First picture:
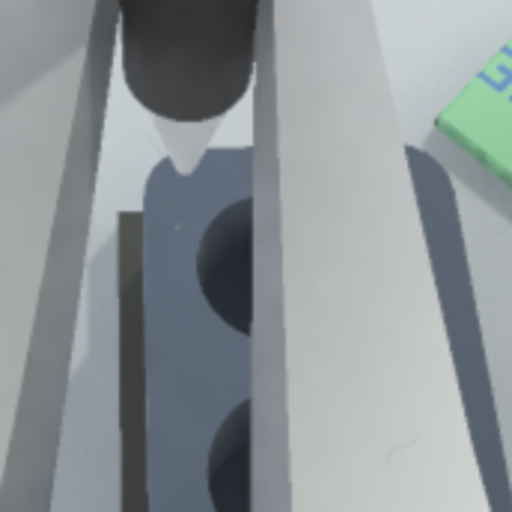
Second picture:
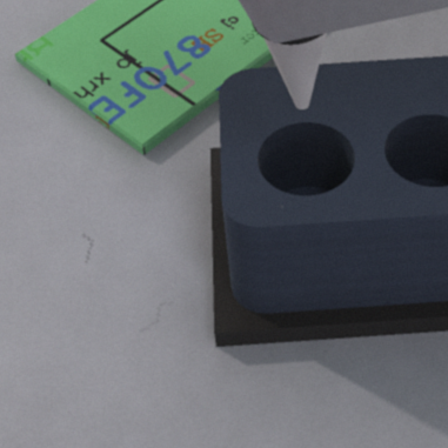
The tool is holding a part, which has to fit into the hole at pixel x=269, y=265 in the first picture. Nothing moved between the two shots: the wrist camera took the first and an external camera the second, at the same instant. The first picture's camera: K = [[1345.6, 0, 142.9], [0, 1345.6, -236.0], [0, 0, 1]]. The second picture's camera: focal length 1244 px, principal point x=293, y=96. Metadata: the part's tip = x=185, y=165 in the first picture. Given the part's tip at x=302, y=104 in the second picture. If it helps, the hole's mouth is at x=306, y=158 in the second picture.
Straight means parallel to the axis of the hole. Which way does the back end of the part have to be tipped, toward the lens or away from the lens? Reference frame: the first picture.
Toward the lens
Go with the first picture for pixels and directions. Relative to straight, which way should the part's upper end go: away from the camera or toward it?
Its upper end should go toward the camera.
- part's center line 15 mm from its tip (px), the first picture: x=187, y=89
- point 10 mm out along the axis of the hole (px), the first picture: x=275, y=230
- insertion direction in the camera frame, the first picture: [0.00, 0.67, 0.74]
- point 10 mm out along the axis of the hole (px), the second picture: x=305, y=119
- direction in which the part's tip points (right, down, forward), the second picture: [0.07, 0.68, 0.73]
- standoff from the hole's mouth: 25 mm
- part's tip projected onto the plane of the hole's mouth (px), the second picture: x=305, y=204
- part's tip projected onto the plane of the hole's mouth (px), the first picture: x=180, y=260
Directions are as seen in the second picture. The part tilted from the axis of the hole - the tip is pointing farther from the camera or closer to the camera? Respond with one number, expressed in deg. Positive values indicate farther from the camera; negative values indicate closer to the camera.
1
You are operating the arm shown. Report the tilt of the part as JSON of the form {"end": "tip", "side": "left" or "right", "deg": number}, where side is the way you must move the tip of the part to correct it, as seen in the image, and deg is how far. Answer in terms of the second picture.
{"end": "tip", "side": "left", "deg": 3}
